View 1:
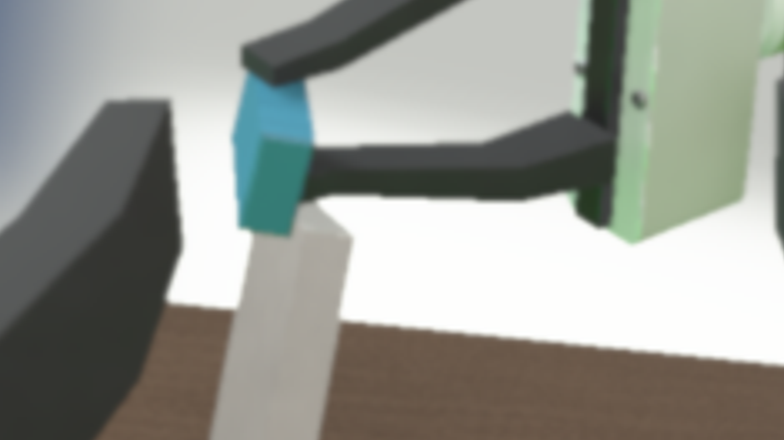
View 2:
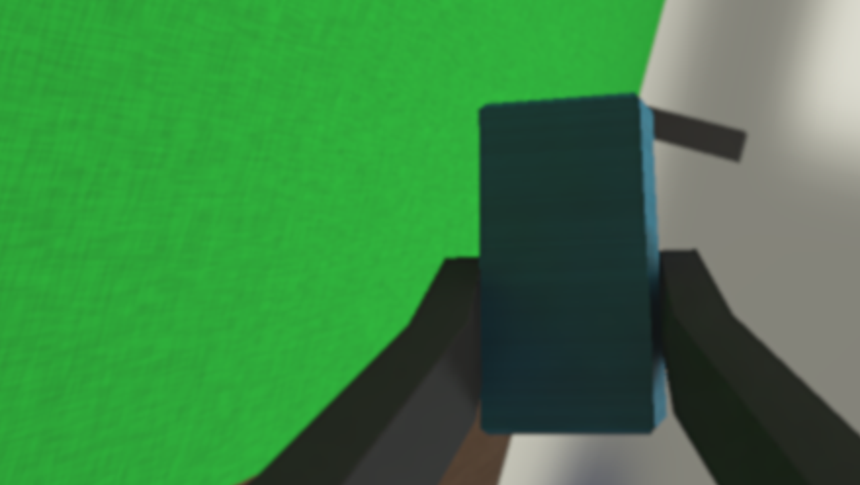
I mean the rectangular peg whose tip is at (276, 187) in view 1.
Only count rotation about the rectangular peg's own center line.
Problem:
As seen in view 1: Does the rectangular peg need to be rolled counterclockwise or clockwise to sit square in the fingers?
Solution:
Counterclockwise

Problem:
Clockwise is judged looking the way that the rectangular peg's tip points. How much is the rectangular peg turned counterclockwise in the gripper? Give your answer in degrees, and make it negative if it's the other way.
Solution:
12.0

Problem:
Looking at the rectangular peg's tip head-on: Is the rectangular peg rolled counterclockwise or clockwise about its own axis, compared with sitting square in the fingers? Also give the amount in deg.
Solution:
Clockwise, 12.0°

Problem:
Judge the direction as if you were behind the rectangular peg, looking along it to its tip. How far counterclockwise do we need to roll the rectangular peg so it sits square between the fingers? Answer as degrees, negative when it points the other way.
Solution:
-12.0
